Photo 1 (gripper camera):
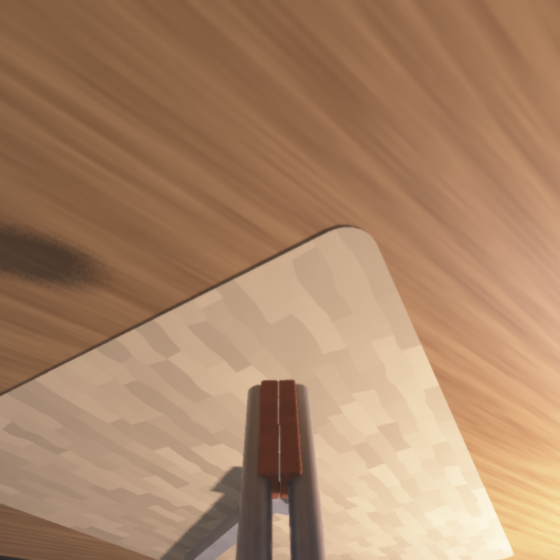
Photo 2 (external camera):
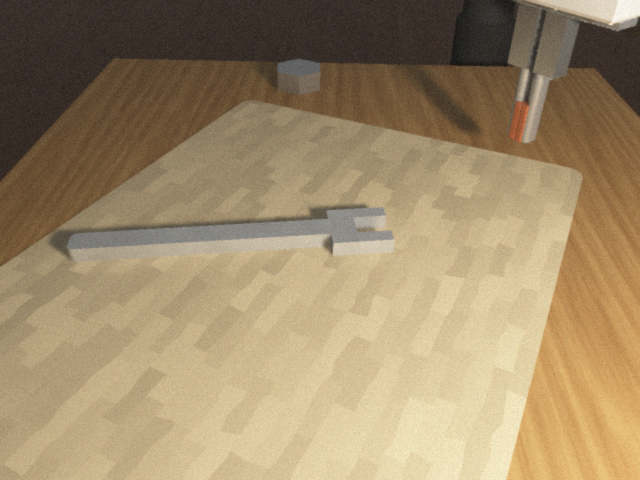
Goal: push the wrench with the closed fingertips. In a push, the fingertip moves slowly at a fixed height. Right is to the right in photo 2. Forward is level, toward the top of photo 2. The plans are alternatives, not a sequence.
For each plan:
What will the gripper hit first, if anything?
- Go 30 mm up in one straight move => Nothing
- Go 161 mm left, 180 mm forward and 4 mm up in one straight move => Nothing
